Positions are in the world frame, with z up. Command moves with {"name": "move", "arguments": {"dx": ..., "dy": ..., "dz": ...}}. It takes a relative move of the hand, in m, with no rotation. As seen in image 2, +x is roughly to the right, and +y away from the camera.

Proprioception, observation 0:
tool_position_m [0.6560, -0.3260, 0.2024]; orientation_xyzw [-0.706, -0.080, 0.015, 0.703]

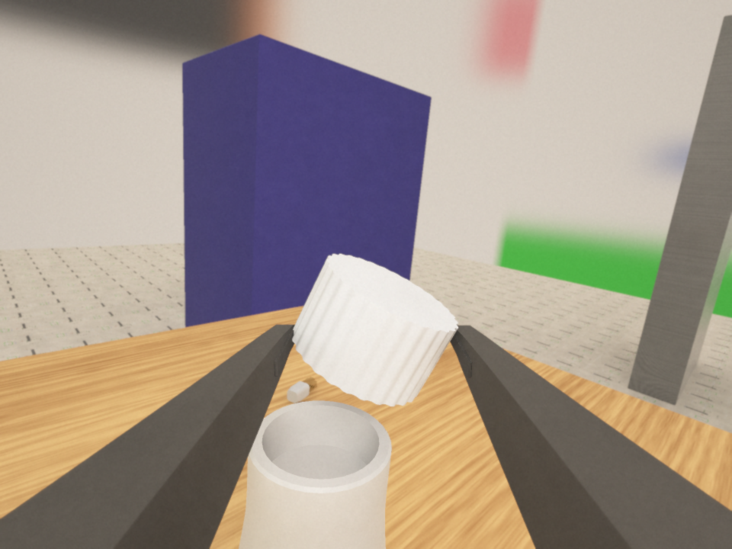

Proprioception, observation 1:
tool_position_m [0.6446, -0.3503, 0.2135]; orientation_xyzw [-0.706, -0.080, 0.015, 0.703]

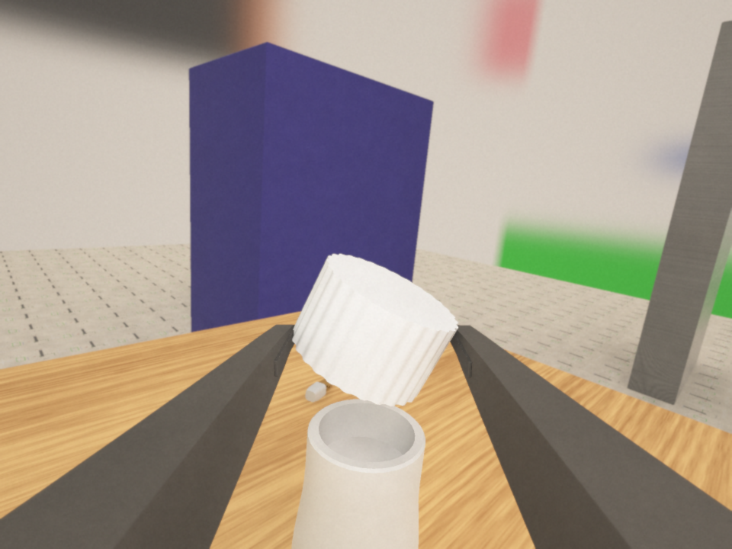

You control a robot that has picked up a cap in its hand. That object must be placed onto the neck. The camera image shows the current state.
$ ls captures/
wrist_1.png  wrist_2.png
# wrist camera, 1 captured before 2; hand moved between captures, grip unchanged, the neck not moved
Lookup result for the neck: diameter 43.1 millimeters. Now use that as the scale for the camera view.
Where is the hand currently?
[0.6446, -0.3503, 0.2135]
